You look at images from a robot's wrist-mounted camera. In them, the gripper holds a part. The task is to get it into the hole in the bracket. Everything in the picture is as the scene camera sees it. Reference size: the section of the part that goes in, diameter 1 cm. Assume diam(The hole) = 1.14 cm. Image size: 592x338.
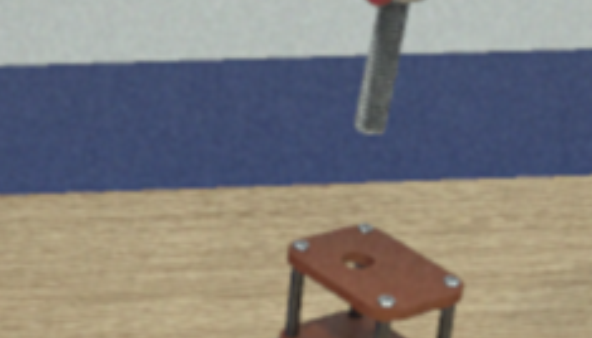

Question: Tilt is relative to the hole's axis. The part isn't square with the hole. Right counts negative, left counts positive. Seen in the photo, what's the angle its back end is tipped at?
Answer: -4°
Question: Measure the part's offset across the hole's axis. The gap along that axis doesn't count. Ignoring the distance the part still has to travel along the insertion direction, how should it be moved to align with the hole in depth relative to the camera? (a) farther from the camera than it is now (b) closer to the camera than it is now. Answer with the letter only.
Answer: a
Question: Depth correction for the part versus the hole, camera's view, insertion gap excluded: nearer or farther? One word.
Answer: farther
